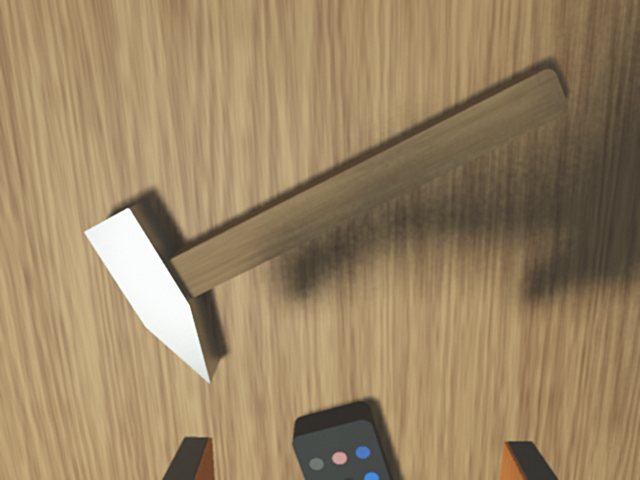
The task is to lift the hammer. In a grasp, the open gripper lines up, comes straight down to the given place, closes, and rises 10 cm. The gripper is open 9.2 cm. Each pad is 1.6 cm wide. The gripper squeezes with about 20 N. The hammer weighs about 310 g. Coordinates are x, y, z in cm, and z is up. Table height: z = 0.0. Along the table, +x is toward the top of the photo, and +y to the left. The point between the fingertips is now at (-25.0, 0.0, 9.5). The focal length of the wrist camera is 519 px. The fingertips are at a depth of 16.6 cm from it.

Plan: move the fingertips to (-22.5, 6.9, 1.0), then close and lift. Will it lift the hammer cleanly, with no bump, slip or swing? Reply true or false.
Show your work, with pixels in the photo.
Open fingertips: (102, 288) and (298, 290)
Their height above the table: 1.0 cm
Way in: clear.
The fingers overlap it by 1.3 cm from their tips.
Width at the pads: 3.3 cm
Once gripped, the pads press on it about 10° from head-on.
Weight: about 310 g
Center of mass: (181, 269), 1.0 cm horizontally from the middle of where it's gripped
The pads can hold that.
Answer: true

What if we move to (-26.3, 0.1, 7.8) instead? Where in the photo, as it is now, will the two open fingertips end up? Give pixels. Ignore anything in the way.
(222, 456) and (478, 459)
